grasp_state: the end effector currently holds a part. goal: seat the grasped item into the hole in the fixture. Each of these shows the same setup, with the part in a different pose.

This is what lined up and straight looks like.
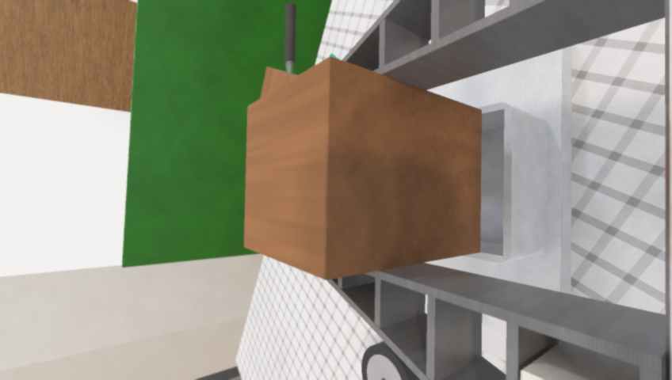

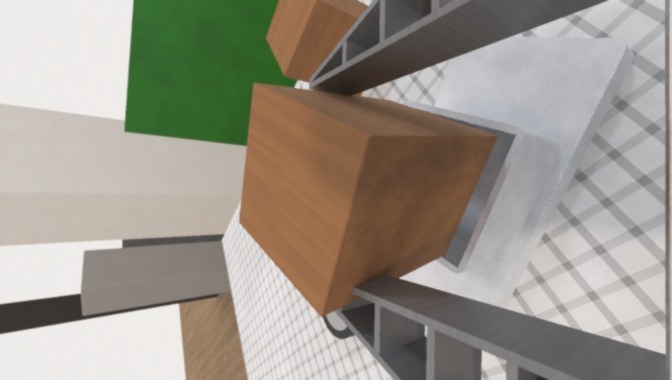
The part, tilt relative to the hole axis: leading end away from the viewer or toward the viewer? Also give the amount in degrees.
away, 6°
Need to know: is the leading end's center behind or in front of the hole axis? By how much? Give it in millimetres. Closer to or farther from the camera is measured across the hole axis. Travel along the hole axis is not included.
behind, 2.0 mm
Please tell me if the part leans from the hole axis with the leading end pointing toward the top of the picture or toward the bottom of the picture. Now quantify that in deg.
up, 8°
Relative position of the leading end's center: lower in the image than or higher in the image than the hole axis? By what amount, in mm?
higher, 2.3 mm
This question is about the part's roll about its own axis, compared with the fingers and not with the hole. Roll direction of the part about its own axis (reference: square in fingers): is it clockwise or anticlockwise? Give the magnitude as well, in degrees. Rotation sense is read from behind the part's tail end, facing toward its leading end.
clockwise, 26°
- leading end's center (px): (416, 173)
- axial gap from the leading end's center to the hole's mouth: 6.8 mm

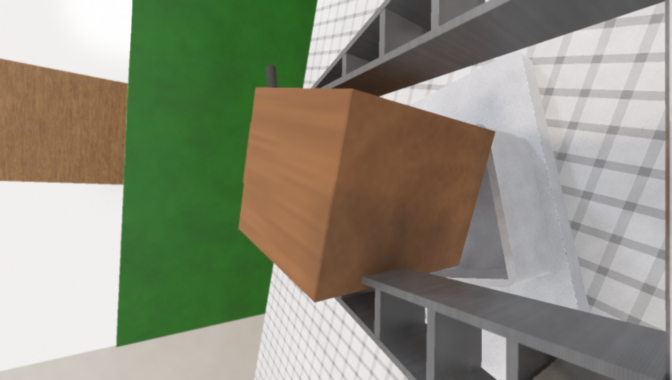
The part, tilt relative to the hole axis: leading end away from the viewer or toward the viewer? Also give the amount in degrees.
away, 2°
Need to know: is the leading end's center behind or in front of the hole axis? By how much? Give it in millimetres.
behind, 1.4 mm
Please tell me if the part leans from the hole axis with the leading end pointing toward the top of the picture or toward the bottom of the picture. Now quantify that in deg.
up, 1°
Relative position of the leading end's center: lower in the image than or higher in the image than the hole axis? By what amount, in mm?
higher, 12.7 mm
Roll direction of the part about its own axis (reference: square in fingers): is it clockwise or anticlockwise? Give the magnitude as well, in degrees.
clockwise, 15°
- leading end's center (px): (420, 184)
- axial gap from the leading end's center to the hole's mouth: 5.9 mm

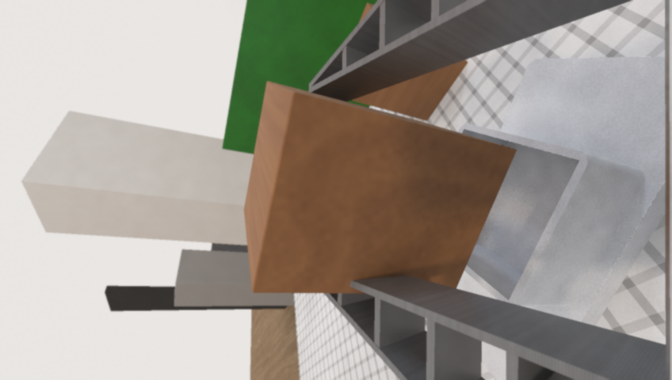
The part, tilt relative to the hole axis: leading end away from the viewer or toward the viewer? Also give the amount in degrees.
0°
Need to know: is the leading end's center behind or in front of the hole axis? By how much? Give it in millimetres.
in front, 1.9 mm
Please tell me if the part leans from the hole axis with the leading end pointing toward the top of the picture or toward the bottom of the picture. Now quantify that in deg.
0°
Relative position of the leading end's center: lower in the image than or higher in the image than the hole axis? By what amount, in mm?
lower, 0.1 mm
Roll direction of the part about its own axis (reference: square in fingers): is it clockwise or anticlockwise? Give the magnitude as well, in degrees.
clockwise, 22°
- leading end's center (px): (436, 196)
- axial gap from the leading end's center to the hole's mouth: 28.9 mm

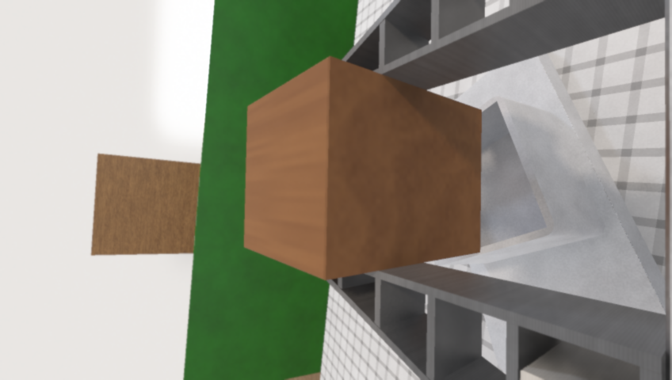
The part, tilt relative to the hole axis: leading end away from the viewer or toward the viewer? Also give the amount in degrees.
away, 11°
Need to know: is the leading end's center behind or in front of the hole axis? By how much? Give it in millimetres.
behind, 0.2 mm
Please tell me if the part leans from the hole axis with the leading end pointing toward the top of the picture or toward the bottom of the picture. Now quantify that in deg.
up, 1°
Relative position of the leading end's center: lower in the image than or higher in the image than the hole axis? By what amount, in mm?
higher, 0.2 mm
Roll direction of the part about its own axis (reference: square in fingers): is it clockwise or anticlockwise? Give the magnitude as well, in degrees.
0°
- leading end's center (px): (422, 182)
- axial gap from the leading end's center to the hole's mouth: 26.4 mm

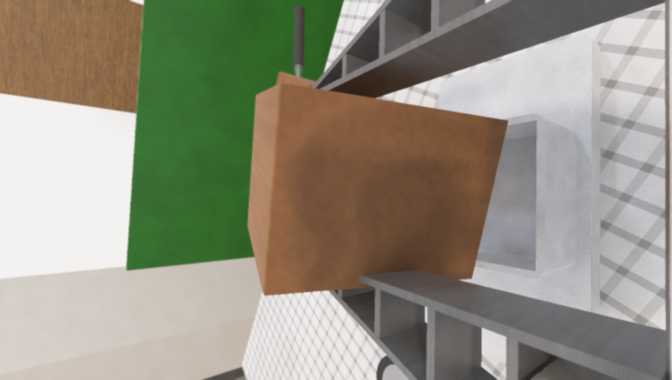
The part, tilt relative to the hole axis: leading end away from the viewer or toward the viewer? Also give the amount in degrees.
toward, 16°
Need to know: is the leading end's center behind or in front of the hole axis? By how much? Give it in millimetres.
in front, 2.1 mm
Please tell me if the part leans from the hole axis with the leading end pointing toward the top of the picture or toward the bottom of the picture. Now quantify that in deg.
0°
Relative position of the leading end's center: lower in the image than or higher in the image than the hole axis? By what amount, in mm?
higher, 3.4 mm
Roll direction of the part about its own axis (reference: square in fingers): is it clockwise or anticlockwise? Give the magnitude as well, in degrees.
clockwise, 14°
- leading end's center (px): (437, 185)
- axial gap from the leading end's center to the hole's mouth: 25.0 mm

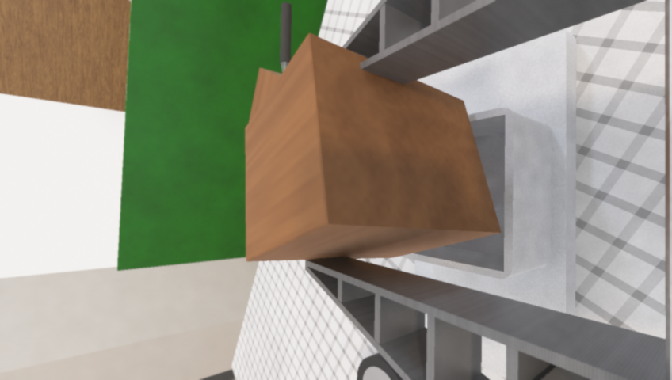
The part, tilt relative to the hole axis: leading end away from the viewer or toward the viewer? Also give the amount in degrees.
toward, 3°
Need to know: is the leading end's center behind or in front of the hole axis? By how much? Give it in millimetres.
behind, 1.8 mm
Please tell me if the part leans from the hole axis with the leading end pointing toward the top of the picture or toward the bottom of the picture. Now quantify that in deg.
down, 4°
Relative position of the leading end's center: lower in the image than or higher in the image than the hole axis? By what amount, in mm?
higher, 2.6 mm
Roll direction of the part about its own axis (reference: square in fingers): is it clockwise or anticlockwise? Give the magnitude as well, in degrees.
anticlockwise, 19°
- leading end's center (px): (425, 186)
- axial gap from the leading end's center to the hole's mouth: 5.8 mm

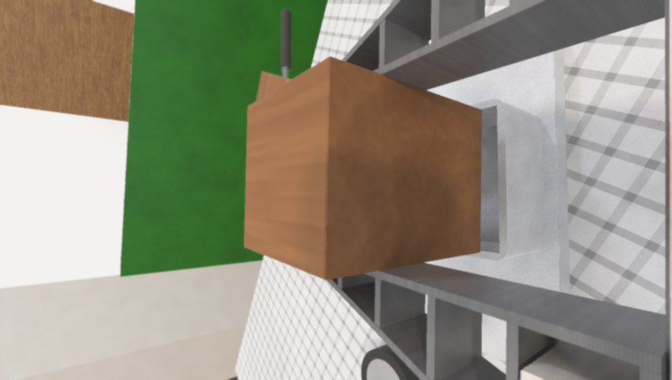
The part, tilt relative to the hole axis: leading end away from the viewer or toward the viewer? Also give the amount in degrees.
0°
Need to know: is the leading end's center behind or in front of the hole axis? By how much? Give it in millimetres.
in front, 0.8 mm
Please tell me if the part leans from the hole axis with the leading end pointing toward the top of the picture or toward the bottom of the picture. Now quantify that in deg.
0°
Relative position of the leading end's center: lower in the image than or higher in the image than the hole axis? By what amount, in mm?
lower, 0.5 mm
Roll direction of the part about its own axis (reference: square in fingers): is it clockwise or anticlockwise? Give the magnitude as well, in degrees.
0°
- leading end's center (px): (422, 182)
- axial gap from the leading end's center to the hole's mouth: 9.9 mm
